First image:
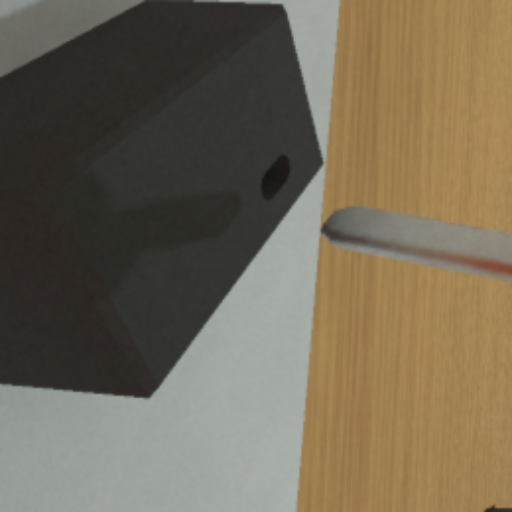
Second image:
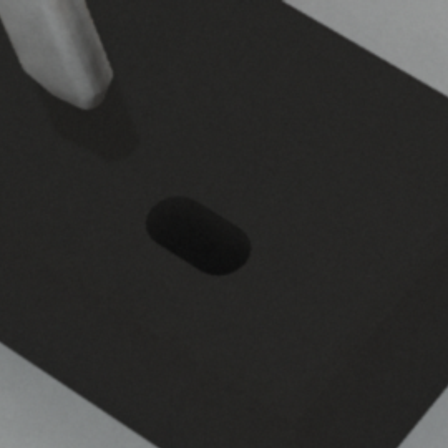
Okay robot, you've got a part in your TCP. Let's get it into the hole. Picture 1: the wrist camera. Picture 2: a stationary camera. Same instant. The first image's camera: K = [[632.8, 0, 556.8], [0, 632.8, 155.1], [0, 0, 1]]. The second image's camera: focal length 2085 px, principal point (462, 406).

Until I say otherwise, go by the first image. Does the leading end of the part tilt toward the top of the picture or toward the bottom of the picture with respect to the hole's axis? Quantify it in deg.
up, 6 degrees
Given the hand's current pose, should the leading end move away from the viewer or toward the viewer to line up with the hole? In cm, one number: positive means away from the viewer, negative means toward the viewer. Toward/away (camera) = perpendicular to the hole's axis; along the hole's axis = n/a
1.0
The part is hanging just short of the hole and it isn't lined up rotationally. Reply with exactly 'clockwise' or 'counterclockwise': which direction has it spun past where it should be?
counterclockwise
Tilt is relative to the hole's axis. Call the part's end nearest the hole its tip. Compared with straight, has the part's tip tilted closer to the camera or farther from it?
Farther from the camera.
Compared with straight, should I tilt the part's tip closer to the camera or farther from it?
Closer to the camera.
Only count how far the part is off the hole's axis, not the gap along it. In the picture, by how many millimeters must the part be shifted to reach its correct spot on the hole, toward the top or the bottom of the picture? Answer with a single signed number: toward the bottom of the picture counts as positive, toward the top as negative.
-10 mm
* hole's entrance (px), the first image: (276, 177)
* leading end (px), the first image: (330, 222)
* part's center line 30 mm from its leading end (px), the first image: (454, 246)
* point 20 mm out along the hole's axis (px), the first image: (355, 182)
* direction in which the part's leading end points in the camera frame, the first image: [-0.97, -0.15, 0.22]
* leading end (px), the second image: (76, 92)
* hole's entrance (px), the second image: (198, 235)
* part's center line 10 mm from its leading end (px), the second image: (50, 30)
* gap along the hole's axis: 1.9 cm
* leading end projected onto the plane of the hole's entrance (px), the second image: (102, 188)
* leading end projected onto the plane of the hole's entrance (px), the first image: (249, 217)
